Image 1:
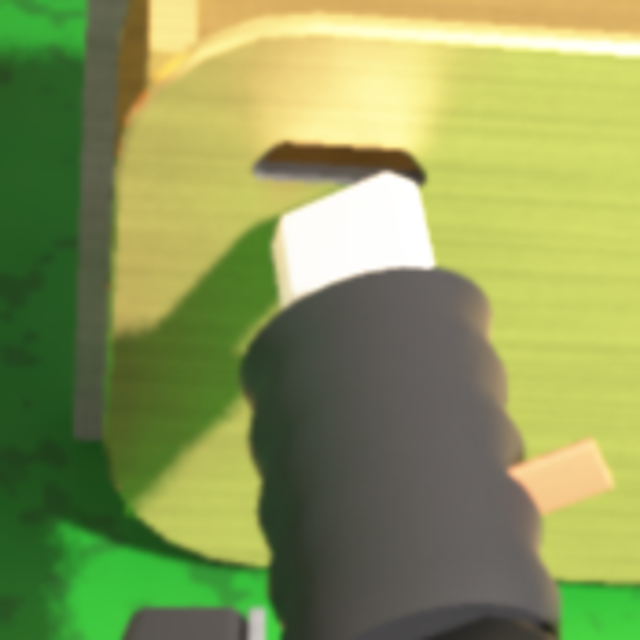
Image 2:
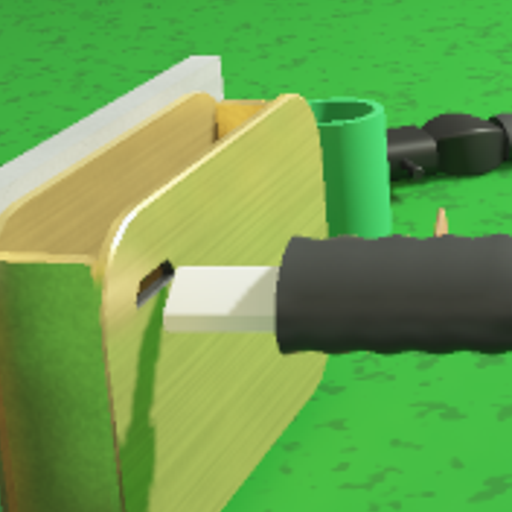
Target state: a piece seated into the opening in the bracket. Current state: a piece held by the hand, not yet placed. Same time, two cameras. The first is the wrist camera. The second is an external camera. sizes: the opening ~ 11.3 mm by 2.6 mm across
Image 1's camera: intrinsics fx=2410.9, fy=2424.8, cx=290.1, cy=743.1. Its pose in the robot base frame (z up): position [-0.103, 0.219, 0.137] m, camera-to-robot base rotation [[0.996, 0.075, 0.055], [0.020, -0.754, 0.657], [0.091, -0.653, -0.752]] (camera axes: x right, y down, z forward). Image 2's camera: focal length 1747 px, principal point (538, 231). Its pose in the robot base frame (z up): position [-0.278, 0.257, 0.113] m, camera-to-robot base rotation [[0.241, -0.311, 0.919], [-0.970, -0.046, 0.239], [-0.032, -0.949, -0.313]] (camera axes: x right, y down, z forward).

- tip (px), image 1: (338, 204)
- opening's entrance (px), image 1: (340, 164)
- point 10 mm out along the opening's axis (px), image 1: (346, 258)
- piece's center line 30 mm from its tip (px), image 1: (394, 509)
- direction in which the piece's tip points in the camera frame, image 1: [-0.10, -0.74, 0.66]
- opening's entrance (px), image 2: (155, 281)
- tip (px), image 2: (171, 295)
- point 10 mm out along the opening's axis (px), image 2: (231, 284)
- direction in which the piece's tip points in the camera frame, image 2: [-0.99, 0.01, 0.14]
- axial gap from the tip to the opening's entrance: 2 mm
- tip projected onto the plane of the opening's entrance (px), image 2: (156, 294)
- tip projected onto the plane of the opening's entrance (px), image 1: (337, 185)

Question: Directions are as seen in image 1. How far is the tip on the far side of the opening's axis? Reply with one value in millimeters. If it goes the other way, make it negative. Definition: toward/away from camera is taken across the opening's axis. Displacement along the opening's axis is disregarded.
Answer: 2

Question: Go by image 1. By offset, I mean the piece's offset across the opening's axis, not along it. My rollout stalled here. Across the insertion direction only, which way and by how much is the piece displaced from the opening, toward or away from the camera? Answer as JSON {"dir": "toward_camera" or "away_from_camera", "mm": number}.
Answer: {"dir": "away_from_camera", "mm": 2}

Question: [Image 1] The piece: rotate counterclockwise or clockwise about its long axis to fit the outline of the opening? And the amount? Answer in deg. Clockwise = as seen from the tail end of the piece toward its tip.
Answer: clockwise, 28°

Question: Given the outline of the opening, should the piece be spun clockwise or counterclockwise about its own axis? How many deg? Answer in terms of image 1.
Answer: clockwise, 28°

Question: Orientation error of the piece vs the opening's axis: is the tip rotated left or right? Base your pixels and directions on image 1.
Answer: left

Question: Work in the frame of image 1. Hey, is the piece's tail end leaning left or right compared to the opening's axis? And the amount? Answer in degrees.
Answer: right, 4°
